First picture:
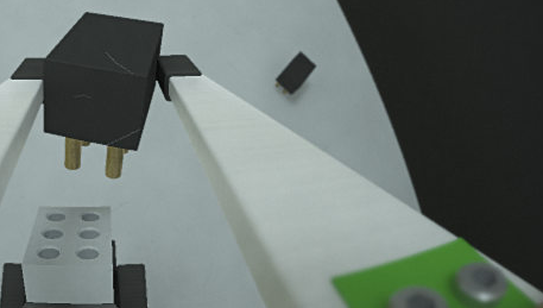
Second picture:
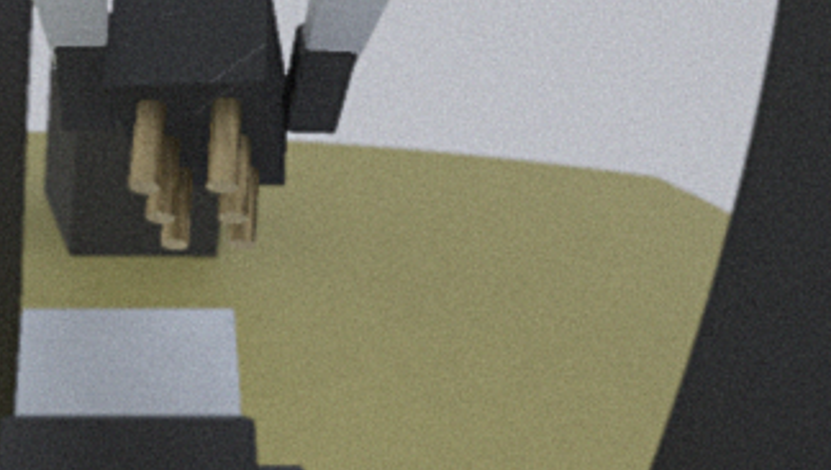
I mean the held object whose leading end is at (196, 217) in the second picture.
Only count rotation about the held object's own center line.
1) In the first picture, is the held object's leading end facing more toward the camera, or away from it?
away

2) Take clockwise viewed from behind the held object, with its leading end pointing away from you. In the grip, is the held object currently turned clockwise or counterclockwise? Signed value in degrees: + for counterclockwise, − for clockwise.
-14

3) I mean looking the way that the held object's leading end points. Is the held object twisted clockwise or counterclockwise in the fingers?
clockwise

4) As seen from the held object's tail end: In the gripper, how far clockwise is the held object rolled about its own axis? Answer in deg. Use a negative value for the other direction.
+14

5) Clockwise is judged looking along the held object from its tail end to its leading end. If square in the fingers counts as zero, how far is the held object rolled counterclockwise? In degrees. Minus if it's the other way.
-14
